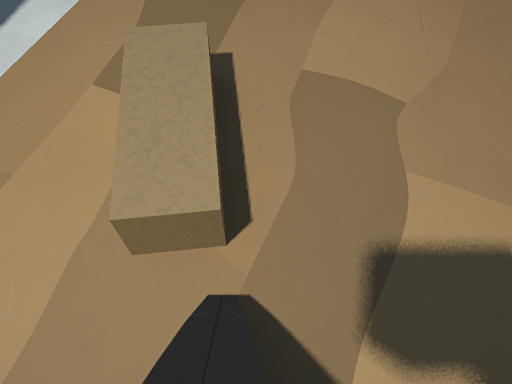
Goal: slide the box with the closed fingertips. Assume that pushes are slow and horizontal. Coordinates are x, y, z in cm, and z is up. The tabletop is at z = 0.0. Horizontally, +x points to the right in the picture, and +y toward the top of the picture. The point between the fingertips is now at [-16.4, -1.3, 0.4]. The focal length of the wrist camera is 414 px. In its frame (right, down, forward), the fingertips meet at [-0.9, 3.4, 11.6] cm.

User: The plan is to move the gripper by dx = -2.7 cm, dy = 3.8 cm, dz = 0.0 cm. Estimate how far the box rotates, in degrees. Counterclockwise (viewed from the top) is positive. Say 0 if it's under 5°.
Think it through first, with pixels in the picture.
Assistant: The push goes from [223, 313] to [144, 195].
In the picture, it goes mostly up.
The center of mass is at [172, 129]. Projected to the push's height, it's at [176, 142].
The push's line passes left of the center of mass.
Pushing up, left of the center of mass, turns it clockwise.
Answer: -15
